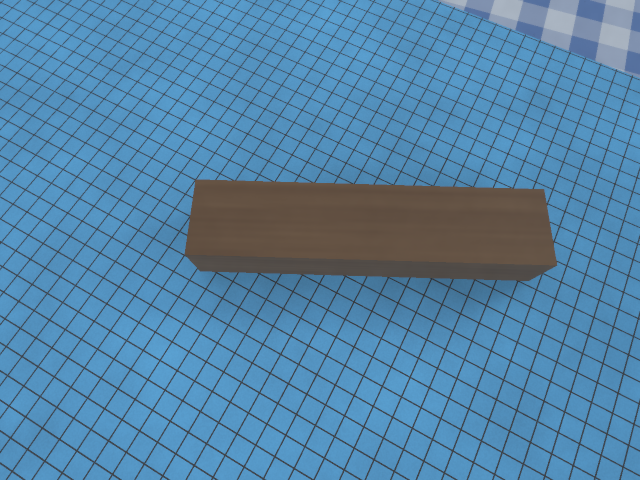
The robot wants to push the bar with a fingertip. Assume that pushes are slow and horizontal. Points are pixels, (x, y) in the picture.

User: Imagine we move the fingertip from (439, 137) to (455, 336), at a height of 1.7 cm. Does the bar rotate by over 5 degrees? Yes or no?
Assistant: Yes
